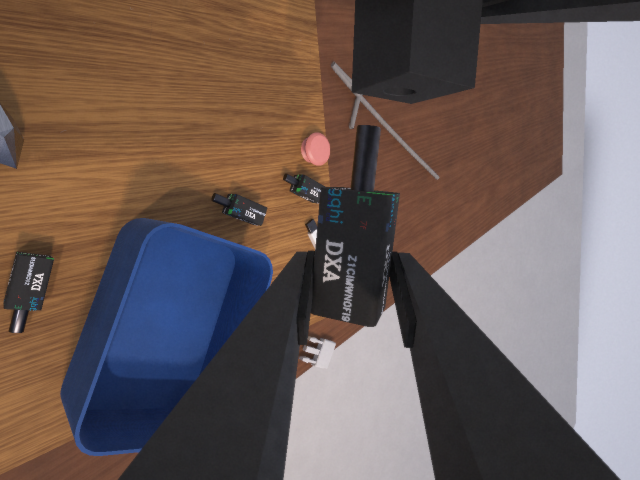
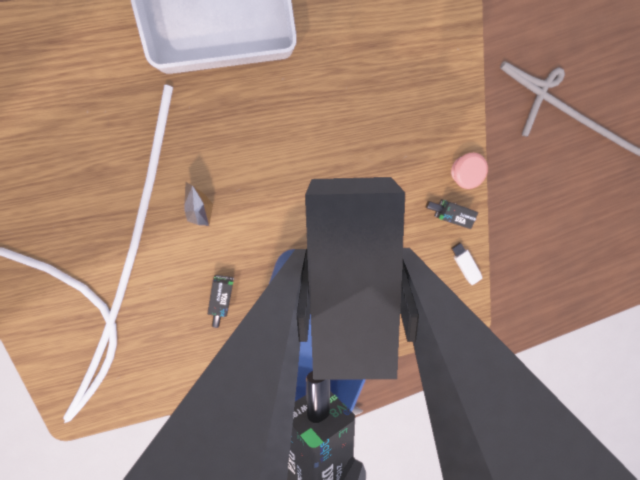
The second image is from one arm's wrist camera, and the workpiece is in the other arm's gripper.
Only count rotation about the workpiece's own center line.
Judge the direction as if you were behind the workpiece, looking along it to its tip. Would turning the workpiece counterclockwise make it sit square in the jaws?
No
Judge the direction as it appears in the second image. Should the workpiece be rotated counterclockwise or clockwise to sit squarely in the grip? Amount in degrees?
Counterclockwise, 16°
